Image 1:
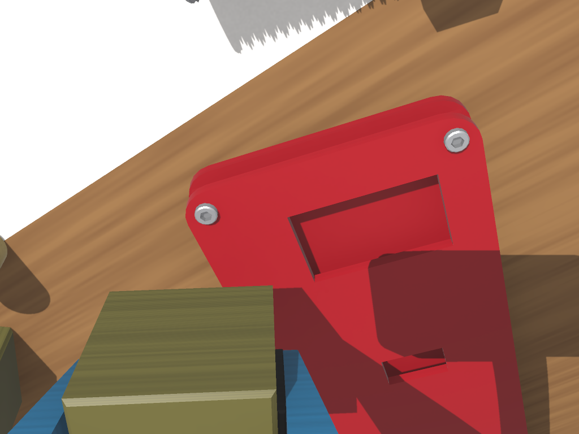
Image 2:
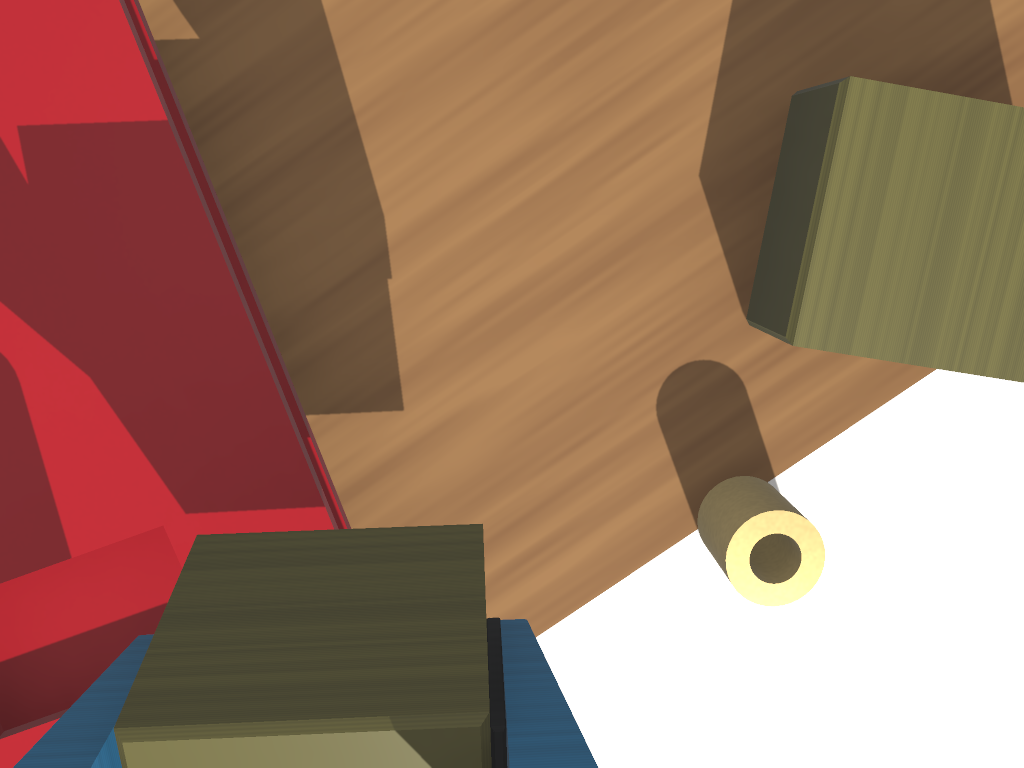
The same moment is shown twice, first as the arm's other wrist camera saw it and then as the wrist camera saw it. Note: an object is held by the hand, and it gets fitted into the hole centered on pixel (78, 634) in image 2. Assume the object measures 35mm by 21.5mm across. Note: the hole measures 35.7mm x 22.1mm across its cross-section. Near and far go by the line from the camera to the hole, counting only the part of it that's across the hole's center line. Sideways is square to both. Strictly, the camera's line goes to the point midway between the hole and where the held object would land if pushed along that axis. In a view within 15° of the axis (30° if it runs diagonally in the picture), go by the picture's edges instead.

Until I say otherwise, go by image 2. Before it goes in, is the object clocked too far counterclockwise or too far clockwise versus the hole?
clockwise

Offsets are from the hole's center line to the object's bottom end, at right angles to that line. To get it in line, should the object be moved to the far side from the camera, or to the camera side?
To the far side from the camera, 32 mm.

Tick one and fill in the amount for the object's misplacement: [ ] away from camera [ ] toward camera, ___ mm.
Toward camera, 32 mm

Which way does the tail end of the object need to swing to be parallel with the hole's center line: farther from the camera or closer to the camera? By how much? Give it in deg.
11.4 deg closer

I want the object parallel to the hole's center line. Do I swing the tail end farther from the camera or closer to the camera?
closer

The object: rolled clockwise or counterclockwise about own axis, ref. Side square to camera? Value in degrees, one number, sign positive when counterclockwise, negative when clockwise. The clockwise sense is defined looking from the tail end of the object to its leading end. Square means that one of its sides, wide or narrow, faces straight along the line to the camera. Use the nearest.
12.5

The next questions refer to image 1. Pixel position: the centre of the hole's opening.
(372, 231)

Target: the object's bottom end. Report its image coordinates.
(196, 327)

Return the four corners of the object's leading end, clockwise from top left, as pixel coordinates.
(115, 292), (268, 287), (271, 360), (127, 366)

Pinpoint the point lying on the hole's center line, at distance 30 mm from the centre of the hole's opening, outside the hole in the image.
(394, 325)

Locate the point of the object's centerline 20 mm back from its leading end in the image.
(185, 386)

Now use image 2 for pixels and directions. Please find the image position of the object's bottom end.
(348, 597)

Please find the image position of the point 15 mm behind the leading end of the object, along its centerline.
(335, 674)

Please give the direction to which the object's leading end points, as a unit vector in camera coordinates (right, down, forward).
[-0.04, -0.40, 0.91]

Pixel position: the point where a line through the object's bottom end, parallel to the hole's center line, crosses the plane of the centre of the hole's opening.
(361, 548)

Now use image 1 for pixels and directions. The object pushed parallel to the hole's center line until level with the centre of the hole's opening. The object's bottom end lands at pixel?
(202, 272)
